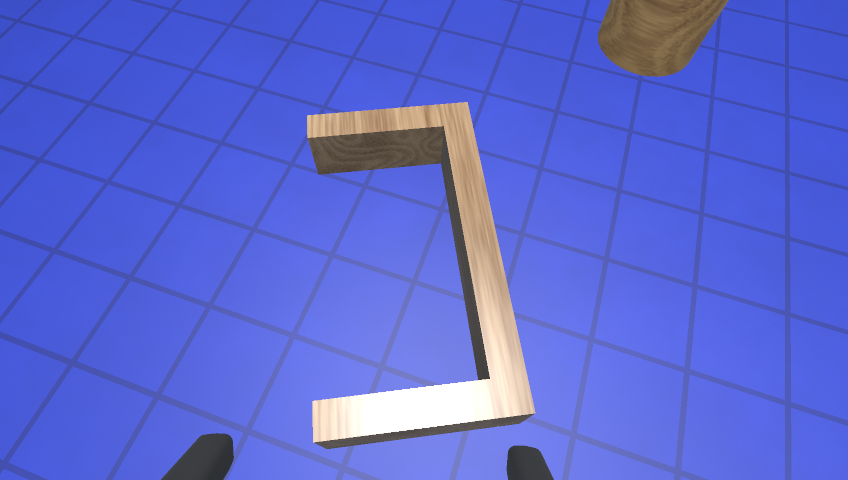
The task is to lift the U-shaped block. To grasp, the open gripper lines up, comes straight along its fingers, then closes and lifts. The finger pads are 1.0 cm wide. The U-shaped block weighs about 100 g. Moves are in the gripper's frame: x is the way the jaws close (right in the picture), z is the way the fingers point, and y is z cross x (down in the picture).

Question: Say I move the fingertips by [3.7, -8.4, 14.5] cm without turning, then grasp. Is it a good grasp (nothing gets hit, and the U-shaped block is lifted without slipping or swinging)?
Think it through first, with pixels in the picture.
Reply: Open fingertips: [424, 97] and [550, 102]
Their height above the table: 6.8 cm
Way in: clear.
Between the pads: nothing. They close 4.1 cm short of it.
Answer: No.

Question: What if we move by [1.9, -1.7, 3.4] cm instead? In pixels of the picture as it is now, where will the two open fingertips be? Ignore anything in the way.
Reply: [345, 321] and [560, 329]

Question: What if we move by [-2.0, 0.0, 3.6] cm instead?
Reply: [212, 367] and [417, 375]
